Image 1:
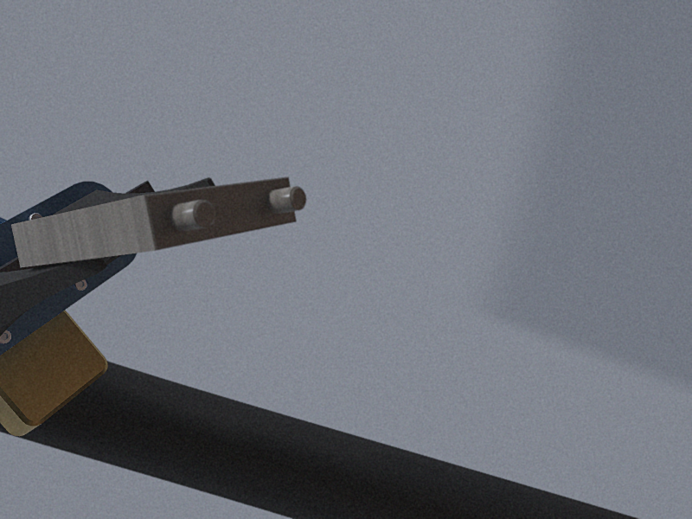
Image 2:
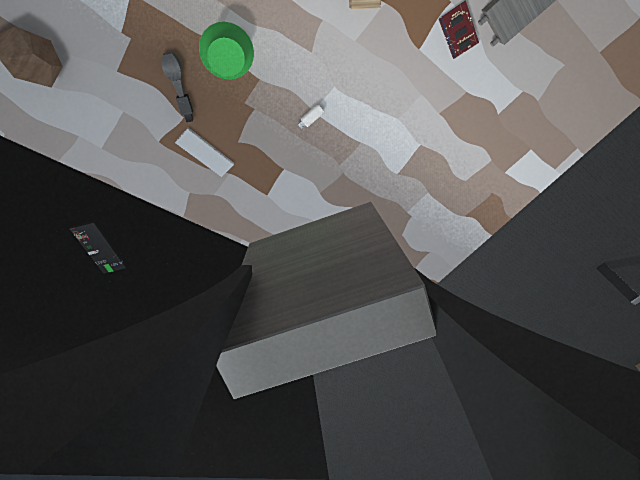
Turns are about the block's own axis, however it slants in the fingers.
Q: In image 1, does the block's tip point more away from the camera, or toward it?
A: Toward
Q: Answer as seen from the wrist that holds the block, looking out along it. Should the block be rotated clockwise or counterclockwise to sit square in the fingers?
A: Clockwise
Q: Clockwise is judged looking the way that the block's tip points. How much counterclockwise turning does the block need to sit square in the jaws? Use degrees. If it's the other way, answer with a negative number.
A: -20
